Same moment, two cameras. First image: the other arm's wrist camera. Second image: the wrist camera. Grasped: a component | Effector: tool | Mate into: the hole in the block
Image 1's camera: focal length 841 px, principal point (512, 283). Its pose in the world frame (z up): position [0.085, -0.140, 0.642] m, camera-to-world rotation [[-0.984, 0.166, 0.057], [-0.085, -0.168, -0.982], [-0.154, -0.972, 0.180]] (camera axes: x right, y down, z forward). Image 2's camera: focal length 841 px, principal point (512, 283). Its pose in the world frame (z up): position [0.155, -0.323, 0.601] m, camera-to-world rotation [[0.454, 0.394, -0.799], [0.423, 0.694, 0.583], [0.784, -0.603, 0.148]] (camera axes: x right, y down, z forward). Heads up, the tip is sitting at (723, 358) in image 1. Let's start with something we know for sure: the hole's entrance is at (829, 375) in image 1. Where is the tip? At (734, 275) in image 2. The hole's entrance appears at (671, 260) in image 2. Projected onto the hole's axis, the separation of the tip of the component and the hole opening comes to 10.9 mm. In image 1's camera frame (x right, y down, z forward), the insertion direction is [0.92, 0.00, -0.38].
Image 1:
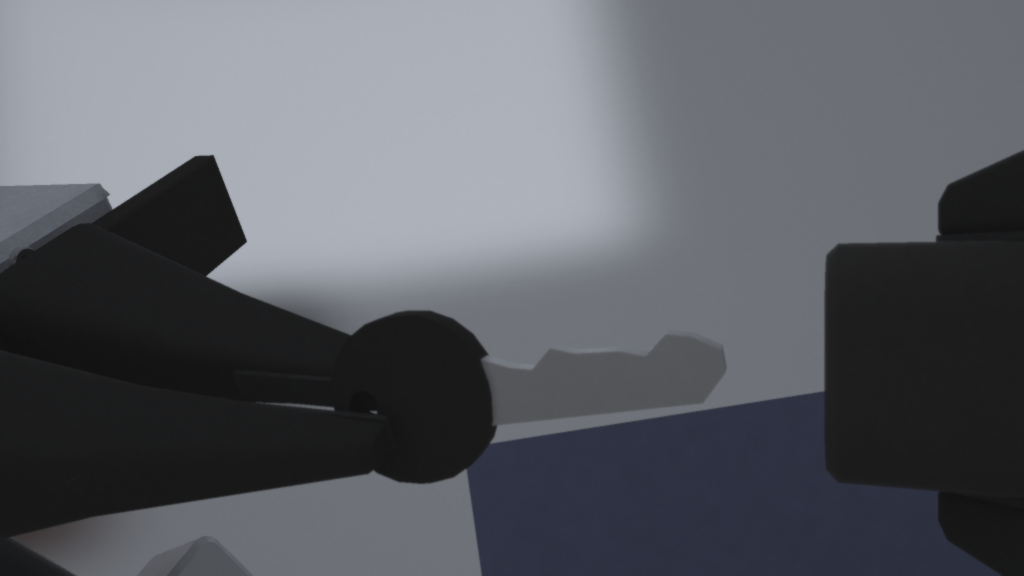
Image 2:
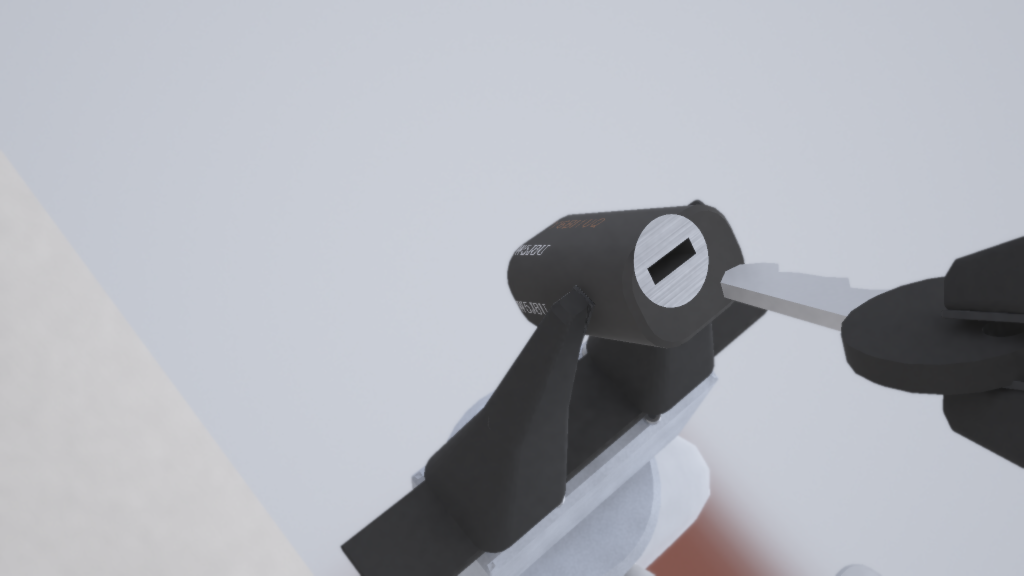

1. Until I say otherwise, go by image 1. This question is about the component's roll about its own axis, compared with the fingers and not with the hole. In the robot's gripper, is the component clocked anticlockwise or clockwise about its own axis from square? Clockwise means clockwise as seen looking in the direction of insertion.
Anticlockwise
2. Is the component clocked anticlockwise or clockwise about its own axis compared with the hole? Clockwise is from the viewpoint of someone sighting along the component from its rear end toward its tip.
Clockwise
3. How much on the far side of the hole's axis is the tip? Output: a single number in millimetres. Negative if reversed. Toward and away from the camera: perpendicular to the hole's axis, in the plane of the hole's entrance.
-3.6
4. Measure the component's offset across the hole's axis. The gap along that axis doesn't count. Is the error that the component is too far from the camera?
No
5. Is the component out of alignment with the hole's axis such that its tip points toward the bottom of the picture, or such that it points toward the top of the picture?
Up
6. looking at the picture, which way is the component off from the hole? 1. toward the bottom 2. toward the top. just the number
2
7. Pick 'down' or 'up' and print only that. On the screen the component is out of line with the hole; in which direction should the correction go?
down
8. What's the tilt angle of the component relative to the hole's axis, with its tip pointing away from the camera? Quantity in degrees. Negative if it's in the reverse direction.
2
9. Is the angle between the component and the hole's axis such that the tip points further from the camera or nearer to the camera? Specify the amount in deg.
Further, 2°
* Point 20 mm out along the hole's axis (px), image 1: (651, 368)
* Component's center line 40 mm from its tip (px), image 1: (406, 397)
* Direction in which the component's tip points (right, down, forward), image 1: [0.93, -0.15, -0.33]
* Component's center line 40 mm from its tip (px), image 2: (961, 331)
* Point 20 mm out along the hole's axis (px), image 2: (762, 262)
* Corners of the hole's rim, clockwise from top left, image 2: (646, 268), (688, 237), (696, 253), (655, 285)
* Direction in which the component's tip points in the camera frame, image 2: [-0.36, -0.16, 0.92]
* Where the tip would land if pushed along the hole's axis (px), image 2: (687, 273)
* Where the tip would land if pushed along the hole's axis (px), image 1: (827, 362)
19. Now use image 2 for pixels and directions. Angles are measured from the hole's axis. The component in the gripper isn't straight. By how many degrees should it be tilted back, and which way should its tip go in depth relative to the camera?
6°, tip toward the camera
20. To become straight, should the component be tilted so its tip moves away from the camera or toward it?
It should be tilted so its tip moves toward the camera.
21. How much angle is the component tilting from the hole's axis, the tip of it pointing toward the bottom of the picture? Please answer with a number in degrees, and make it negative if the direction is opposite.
-7
